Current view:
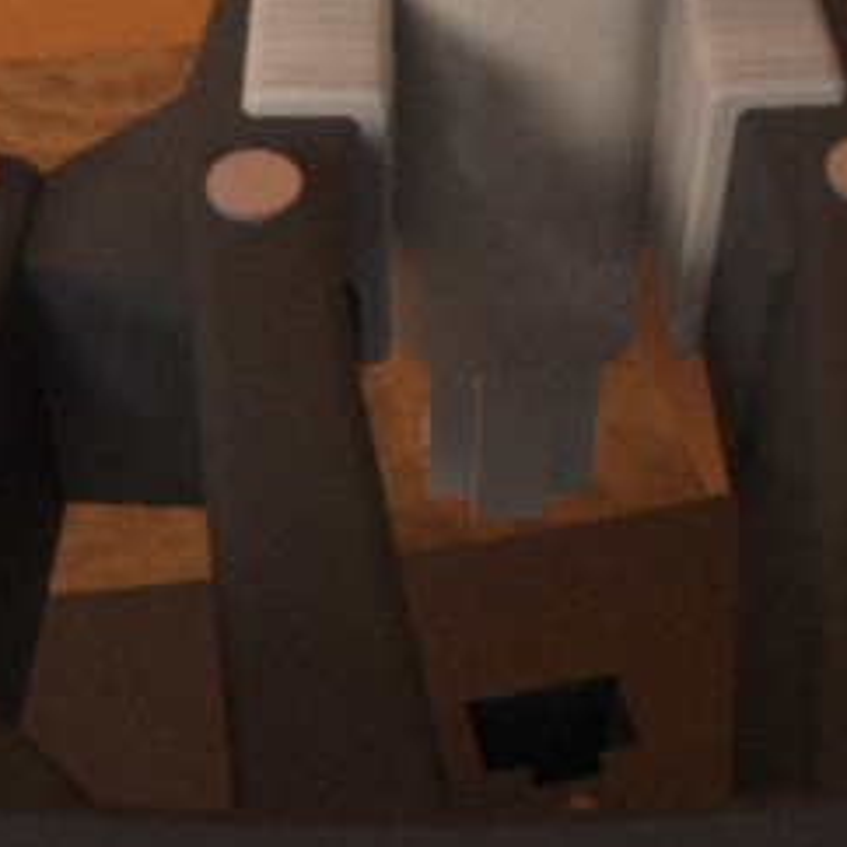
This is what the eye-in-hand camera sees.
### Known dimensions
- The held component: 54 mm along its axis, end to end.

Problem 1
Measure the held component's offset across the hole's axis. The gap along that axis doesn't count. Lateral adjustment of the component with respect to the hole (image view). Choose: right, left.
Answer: Right
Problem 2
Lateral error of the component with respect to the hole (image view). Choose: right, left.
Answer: Left
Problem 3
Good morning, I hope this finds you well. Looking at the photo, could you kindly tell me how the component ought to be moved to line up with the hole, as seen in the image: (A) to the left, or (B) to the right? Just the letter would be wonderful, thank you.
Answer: B
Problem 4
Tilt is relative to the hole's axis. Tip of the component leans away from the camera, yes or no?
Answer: No
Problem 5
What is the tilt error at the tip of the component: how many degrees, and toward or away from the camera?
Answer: 3° toward the camera
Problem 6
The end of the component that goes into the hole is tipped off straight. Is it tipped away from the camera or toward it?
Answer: toward
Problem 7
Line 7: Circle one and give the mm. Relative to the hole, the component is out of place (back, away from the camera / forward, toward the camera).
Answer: Back, away from the camera, 7.6 mm
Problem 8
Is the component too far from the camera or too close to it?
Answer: Too far from the camera, by 7.6 mm.
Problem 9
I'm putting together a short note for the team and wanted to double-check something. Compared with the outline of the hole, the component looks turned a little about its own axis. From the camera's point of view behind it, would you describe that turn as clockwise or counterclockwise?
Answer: Clockwise
